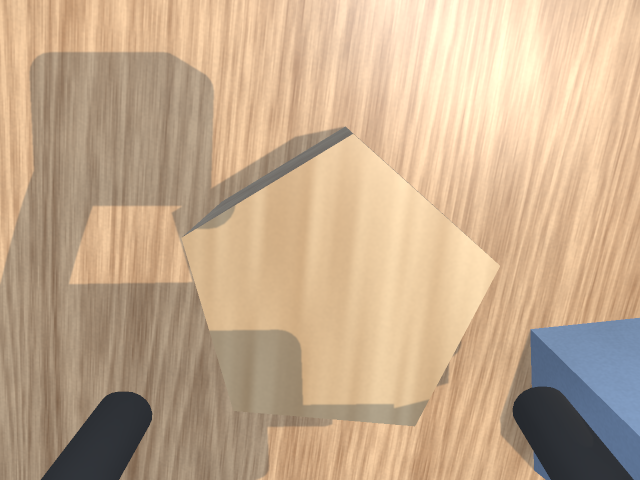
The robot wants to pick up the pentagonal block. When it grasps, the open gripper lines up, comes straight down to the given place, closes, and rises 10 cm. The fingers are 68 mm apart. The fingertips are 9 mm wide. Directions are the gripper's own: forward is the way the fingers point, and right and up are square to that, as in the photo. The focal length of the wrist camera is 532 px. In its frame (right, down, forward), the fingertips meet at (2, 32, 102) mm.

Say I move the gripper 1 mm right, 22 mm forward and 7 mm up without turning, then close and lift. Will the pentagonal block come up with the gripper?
Yes.

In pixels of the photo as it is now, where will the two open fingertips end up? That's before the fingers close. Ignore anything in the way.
(187, 331) and (485, 327)

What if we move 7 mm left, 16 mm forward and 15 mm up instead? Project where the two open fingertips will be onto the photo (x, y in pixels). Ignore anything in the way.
(138, 308) and (455, 303)

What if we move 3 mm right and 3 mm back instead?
(167, 417) and (532, 413)

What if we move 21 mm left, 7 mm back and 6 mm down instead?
(29, 463) and (402, 460)
